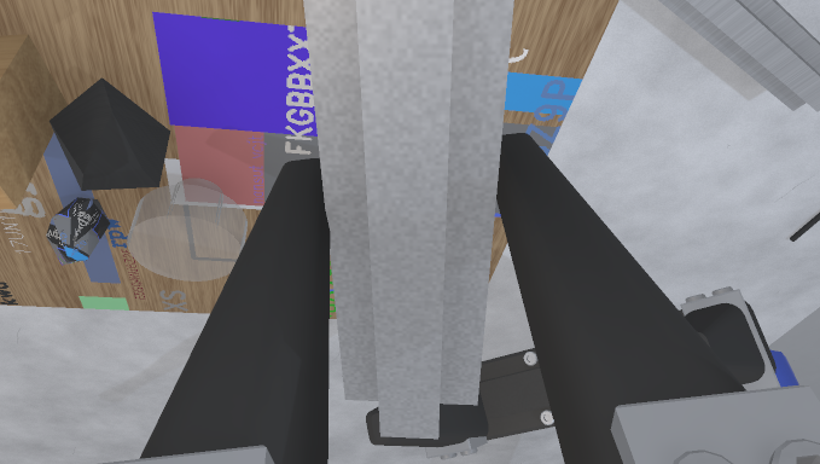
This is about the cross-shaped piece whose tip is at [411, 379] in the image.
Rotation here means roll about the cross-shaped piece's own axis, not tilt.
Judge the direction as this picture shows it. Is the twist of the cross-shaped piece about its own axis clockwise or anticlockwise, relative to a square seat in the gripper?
clockwise
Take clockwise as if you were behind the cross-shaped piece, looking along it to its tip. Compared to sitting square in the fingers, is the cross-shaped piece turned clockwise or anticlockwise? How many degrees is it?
6 deg clockwise
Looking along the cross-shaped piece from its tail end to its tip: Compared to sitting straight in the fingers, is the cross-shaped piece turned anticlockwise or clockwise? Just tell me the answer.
clockwise
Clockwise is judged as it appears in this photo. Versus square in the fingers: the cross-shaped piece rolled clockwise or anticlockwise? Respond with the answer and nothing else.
clockwise
